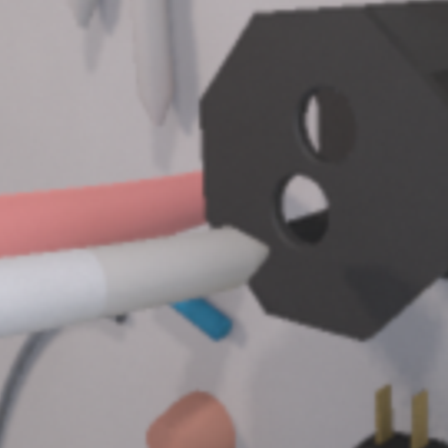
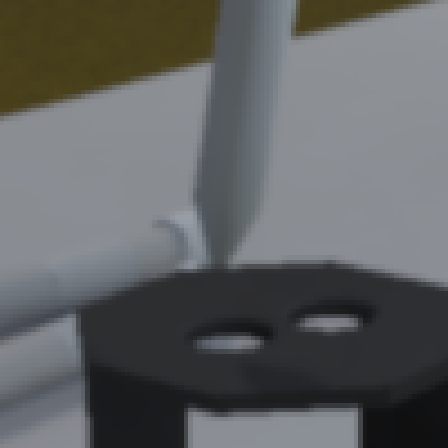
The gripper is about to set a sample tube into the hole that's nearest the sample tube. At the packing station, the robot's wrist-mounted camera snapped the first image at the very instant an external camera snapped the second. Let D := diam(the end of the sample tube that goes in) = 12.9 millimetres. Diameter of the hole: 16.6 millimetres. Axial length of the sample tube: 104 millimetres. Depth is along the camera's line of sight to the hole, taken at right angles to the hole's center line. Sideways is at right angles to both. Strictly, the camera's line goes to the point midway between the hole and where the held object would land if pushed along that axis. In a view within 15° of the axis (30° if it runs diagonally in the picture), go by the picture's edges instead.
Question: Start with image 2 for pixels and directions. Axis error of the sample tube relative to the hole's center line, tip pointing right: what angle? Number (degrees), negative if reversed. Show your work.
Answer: Tip at (218, 264)
30 mm back along its center line: (243, 102)
If it were straight, that would be at (214, 101)
The difference has a component of 28.4 px right
At about 5.68 px/mm, that's 28.4 / 5.68 = 5.0 mm
Its back end leans asin(5.0 / 30) = 10° that way, so its tip points left
Answer: -10
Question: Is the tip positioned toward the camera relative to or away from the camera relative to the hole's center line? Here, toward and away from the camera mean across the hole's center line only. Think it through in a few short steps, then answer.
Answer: Image 2: tip at (218, 264), hole at (228, 332)
Image 1: tip at (262, 251), hole at (298, 212)
Let g be the gap along the axis, d the offset away from image 2's camera, and s the offset to the right in image 2
s ≈ -1.5 mm
In image 2 it looks 12.2 mm out along the axis: 0.95 g + 0.32 d = 12.2
In image 1 it looks 5.7 mm across the axis (down is positive): -0.94 d - 0.33 s = 5.7
Solving: g = 14.7 mm, d = -5.5 mm
Answer: Toward
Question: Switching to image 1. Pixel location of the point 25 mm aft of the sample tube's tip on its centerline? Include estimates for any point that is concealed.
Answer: (185, 267)
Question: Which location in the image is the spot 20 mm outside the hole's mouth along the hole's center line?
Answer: (237, 231)
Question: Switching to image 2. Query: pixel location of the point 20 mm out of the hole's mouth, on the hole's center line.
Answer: (226, 228)
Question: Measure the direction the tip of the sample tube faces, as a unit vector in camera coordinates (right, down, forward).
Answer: [-0.14, 0.93, 0.35]
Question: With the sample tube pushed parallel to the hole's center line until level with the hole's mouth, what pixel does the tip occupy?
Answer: (220, 342)
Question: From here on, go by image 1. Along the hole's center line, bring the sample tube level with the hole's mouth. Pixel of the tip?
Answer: (306, 236)
